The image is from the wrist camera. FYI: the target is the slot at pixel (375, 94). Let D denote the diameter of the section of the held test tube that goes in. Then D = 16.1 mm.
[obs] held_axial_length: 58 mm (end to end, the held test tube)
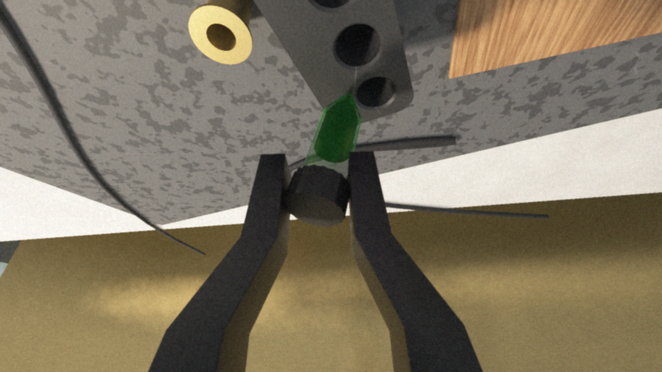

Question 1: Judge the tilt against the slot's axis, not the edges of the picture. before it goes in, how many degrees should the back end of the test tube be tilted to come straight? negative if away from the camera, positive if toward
-8°
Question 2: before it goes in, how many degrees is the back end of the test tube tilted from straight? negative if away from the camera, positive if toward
+8°
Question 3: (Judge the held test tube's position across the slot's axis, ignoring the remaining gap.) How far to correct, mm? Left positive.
-11.8 mm
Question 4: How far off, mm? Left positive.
11.8 mm
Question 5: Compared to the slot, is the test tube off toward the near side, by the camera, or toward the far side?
Toward the near side, 2.7 mm.
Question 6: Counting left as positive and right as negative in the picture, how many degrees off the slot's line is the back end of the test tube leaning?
13°
